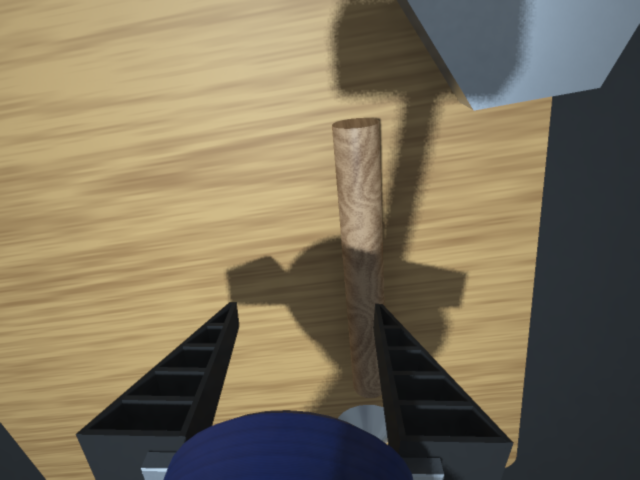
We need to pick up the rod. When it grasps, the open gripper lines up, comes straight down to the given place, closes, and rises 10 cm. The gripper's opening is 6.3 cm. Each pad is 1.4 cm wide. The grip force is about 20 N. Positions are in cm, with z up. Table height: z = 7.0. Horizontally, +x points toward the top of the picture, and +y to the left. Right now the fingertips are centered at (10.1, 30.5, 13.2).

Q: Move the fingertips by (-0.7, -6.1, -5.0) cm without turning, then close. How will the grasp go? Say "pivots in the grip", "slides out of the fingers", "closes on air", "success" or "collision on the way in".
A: collision on the way in

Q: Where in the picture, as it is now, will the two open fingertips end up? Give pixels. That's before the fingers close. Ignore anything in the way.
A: (362, 270) and (471, 272)

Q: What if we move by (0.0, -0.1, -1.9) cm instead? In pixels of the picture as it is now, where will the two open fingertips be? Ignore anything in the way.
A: (247, 289) and (371, 291)

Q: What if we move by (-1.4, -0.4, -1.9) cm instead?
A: (255, 312) and (376, 313)
